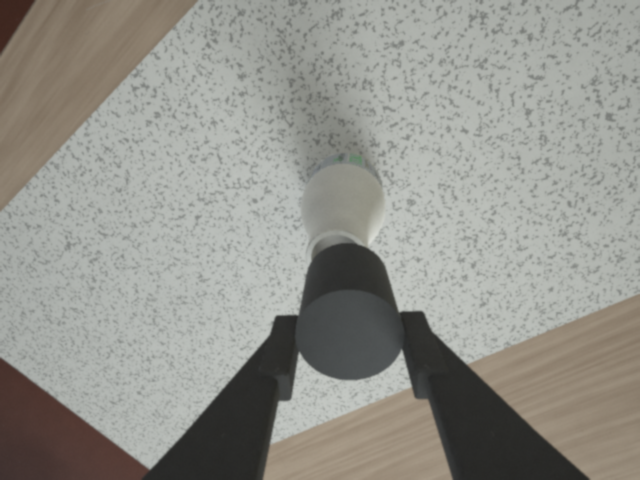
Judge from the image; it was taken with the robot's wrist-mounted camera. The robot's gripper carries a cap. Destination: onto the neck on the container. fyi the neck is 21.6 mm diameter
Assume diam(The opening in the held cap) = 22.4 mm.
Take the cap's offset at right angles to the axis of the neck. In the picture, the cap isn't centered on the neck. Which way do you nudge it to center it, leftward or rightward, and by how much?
Leftward, 4 mm
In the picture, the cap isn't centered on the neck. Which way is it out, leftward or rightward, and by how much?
Rightward, 4 mm
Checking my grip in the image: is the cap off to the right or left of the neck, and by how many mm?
Right, 4 mm
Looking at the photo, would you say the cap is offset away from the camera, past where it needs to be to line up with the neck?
Yes
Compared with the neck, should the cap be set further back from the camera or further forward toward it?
Further forward
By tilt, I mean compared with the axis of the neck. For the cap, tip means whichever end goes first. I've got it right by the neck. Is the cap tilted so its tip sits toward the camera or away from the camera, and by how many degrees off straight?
Tip away from the camera, 5°
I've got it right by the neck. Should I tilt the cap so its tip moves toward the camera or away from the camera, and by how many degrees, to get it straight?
Tip toward the camera, 5°
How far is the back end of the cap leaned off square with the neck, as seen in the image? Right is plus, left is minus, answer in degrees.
3°
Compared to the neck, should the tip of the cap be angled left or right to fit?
Right.
